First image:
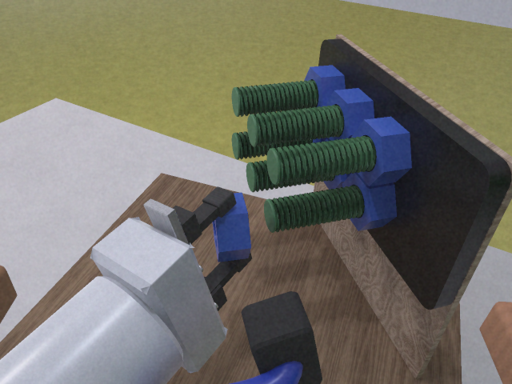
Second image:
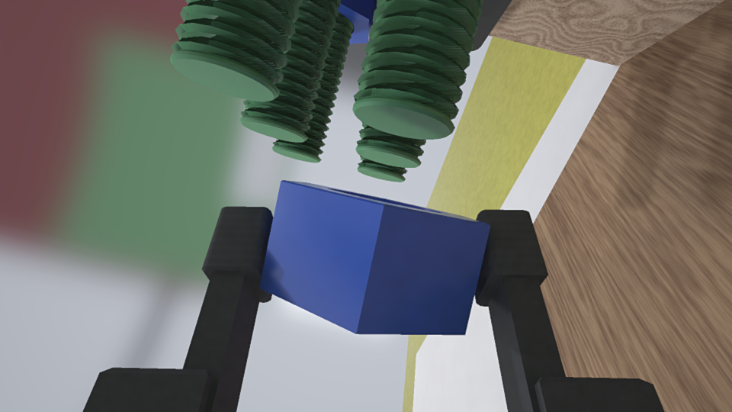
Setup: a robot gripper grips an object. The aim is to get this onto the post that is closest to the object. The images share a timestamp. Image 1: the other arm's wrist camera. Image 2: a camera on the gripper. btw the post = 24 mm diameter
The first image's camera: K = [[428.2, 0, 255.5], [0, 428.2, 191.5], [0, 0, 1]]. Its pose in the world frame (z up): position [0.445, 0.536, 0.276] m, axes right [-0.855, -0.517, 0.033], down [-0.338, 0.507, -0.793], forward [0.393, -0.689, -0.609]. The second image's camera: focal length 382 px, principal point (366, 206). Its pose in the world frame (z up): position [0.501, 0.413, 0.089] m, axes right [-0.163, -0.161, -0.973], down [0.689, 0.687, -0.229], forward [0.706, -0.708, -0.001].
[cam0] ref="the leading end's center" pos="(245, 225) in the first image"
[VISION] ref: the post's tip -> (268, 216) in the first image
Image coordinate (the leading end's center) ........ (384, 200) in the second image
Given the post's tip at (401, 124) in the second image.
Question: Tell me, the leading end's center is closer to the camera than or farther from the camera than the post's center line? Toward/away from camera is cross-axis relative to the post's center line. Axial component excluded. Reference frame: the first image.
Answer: Closer
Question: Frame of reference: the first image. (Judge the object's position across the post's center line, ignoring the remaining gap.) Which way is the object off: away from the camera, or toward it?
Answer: toward
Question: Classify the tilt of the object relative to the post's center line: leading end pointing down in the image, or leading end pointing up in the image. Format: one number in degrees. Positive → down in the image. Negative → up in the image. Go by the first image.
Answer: 3
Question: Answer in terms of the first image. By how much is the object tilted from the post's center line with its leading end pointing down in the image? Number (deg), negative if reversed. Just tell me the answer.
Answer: 3
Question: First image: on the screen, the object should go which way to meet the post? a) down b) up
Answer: b
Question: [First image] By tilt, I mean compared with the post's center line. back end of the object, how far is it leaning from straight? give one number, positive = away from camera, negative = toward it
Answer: +5°
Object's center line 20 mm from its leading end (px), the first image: (215, 229)
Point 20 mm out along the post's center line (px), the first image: (240, 221)
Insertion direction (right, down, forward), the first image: [0.96, -0.15, 0.25]
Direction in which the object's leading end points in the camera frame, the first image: [0.98, -0.11, 0.16]
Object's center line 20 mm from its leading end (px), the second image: (364, 293)
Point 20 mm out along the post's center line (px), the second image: (381, 210)
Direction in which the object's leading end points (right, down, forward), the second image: [0.21, -0.98, -0.05]
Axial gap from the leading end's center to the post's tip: 1.79 cm
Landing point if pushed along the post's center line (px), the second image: (404, 117)
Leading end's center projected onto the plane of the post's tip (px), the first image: (271, 221)
